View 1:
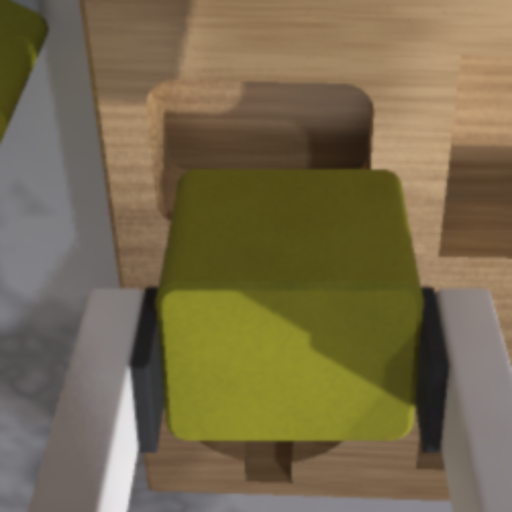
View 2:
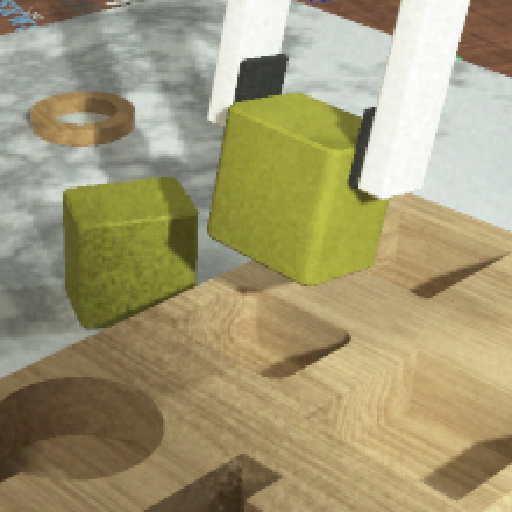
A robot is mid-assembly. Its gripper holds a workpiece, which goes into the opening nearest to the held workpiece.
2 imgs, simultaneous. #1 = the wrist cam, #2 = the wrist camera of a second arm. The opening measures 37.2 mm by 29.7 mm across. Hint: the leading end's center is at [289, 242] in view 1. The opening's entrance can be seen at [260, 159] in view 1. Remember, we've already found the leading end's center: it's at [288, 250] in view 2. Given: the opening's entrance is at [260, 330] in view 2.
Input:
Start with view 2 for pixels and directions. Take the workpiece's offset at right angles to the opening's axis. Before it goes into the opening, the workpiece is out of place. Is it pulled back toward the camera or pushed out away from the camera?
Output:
Pulled back
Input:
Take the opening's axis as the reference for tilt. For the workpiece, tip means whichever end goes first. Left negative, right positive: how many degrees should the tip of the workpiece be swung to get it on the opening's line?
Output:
7°
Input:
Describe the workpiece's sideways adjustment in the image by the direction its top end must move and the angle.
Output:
Left, 7°
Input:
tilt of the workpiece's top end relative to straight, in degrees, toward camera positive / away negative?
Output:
-5°
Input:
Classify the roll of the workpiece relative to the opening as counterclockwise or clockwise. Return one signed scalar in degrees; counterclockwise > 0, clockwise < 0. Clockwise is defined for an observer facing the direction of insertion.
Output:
0
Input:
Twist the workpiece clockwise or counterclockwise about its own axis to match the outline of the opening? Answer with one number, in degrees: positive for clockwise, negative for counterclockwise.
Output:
0
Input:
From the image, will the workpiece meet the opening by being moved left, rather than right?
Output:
Yes
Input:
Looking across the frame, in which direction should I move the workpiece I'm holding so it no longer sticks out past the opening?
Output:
To the left.
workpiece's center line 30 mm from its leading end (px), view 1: [289, 360]
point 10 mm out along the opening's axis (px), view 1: [256, 194]
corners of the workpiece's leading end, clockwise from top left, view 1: [181, 171], [397, 171], [389, 307], [190, 307]
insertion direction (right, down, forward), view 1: [0.05, -0.67, 0.74]
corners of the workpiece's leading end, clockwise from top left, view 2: [205, 234], [272, 216], [373, 266], [306, 288]
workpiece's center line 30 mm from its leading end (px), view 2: [314, 126]
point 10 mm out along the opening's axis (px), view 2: [262, 294]
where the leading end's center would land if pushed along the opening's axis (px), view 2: [282, 337]
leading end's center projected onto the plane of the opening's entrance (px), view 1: [296, 153]
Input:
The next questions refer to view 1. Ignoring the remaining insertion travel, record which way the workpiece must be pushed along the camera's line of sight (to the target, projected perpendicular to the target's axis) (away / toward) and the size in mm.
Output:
Away, 2 mm
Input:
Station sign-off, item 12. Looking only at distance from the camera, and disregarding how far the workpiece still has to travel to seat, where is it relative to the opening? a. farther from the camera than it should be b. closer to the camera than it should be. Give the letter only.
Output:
b
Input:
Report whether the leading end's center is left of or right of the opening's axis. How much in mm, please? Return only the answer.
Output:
right, 6 mm
